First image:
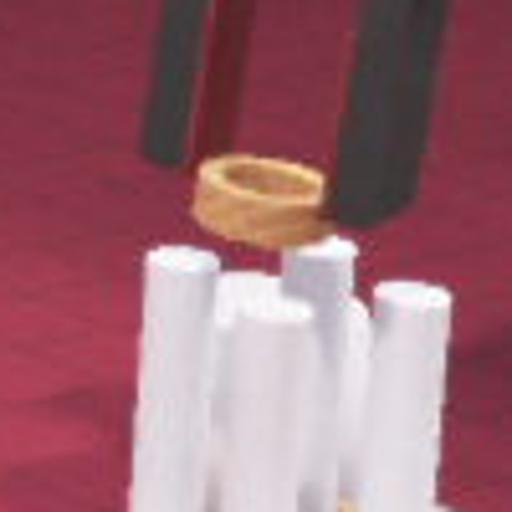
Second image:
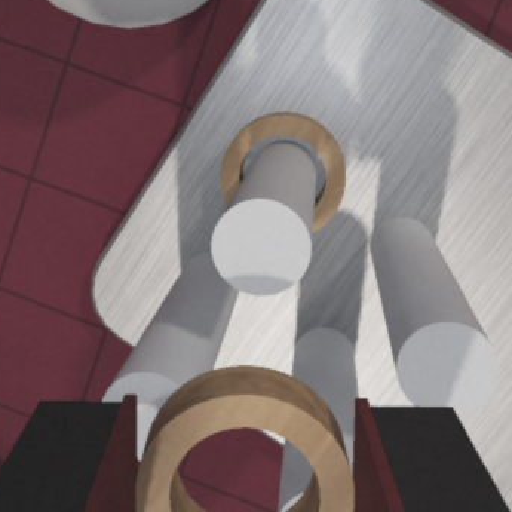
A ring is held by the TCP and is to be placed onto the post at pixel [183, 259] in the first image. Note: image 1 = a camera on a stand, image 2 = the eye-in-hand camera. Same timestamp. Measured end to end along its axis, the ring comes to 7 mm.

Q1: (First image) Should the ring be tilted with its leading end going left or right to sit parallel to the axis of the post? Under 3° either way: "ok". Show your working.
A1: Leading end at (261, 224)
10 mm back along its center line: (273, 157)
If it were straight, that would be at (266, 156)
The difference has a component of 6.3 px right
At about 7.33 px/mm, that's 6.3 / 7.33 = 0.9 mm
Its back end leans asin(0.9 / 10) = 5° that way, so its leading end points left
Answer: right
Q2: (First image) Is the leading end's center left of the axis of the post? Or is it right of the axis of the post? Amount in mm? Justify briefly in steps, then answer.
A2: Leading end at (261, 224), post at (183, 259)
Gap along the axis ≈ 7.4 mm
Pushed straight on, it lands at (258, 275)
Its miss has a component of 75.6 px right
Scale that way ≈ 7.23 px/mm
Offset = 75.6 / 7.23 = 10.5 mm
Answer: right, 10.5 mm
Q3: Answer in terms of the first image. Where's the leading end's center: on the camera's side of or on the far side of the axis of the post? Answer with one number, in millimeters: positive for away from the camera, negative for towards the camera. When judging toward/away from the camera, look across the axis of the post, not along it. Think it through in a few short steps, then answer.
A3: The first image: leading end at (261, 224), post at (183, 259)
The second image: leading end at (245, 459), post at (146, 417)
Let g be the gap along the axis, d the offset away from the first image's camera, and s the offset to the right in the first image
s ≈ 10.5 mm
In the first image it looks 5.8 mm out along the axis: 0.96 g + 0.29 d = 5.8
In the second image it looks 10.3 mm across the axis (right is positive): -0.74 d + 0.67 s = 10.3
Solving: g = 7.4 mm, d = -4.4 mm
Answer: -4.4
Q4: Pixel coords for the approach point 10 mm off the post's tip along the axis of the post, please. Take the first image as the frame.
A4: (188, 191)
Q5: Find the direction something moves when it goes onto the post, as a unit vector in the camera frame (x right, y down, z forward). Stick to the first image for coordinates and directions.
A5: [-0.03, 0.98, 0.18]
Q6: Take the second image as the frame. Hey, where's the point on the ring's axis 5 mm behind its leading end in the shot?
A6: (244, 488)
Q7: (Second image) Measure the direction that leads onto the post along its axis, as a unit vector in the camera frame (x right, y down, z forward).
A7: [0.11, -0.15, 0.98]
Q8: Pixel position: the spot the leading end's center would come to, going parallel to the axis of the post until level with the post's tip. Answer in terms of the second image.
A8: (252, 422)
